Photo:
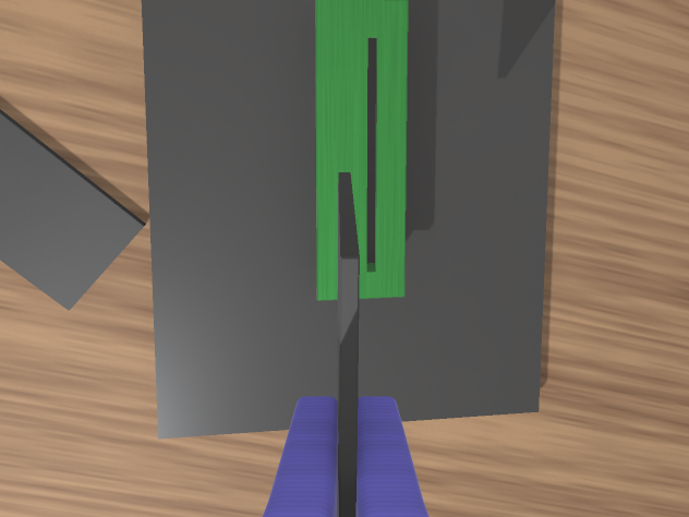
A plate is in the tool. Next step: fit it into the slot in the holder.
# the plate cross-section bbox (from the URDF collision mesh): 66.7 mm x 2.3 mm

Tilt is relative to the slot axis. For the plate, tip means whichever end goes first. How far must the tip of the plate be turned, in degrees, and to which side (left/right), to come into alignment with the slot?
5 degrees, left
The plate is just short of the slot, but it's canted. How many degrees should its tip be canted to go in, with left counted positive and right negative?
+5°
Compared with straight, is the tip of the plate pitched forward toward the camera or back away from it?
The tip is pitched forward toward the camera.
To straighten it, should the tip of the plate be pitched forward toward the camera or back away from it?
The tip should be pitched back away from the camera.
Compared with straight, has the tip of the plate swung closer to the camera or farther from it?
closer
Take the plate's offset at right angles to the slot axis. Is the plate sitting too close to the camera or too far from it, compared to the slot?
Too far
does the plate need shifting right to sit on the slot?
yes
